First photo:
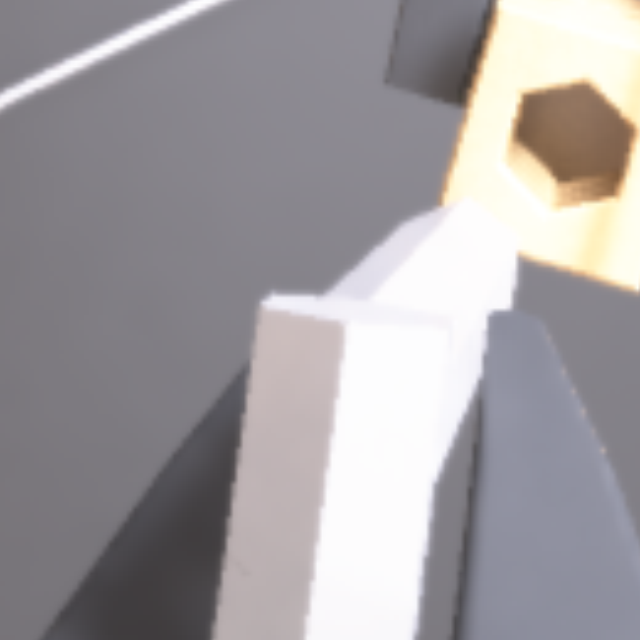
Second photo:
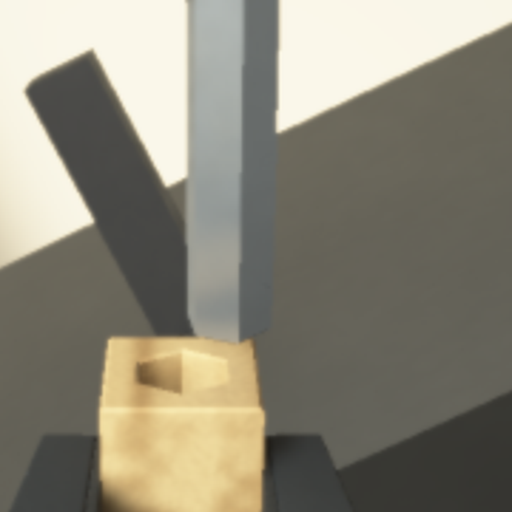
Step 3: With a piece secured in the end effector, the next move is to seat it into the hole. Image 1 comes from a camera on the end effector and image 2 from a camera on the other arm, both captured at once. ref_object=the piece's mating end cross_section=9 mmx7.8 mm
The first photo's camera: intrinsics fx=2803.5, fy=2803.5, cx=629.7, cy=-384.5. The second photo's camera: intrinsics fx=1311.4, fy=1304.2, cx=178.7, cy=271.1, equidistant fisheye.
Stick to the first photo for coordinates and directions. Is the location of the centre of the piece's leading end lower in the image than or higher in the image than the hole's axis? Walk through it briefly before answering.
Leading end at [458, 262], hole at [567, 147]
Gap along the axis ≈ 0.7 mm
Pushed straight in, it lands at [459, 260]
Its miss has a component of 114.2 px toward the bottom of the picture
Scale that way ≈ 14.73 px/mm
Offset = 114.2 / 14.73 = 7.8 mm
=> lower
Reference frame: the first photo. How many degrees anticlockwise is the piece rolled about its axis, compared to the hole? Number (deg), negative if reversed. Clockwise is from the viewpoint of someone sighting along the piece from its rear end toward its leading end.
10
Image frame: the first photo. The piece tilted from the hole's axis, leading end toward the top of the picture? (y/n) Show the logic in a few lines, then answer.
Leading end at [458, 262]
50 mm back along its center line: [395, 351]
If it were straight, that would be at [347, 482]
The difference has a component of 129.0 px toward the top of the picture
At about 20.01 px/mm, that's 129.0 / 20.01 = 6.4 mm
Its rear end leans asin(6.4 / 50) = 7° that way, so its leading end points toward the bottom of the picture
=> no
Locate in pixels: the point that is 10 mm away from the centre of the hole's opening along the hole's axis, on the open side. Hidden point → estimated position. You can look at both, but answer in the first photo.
[556, 175]
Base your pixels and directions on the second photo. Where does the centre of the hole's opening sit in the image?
[181, 370]
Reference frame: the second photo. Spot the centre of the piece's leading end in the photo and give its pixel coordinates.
[229, 324]
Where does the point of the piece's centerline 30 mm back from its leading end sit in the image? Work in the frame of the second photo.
[232, 46]
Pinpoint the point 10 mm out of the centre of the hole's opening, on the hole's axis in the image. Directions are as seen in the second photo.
[181, 273]
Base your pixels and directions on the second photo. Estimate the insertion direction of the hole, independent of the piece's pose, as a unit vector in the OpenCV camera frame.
[0.00, 0.93, 0.36]
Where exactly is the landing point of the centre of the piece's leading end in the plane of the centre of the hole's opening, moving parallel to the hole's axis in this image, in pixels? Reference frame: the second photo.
[228, 330]
